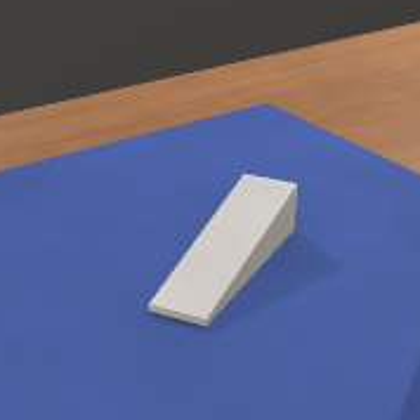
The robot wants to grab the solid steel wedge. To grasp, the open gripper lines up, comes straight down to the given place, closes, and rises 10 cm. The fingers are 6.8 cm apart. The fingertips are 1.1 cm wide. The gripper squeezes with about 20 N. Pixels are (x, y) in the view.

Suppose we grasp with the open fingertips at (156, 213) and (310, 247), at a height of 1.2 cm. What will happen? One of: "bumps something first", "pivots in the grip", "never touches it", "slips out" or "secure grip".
secure grip
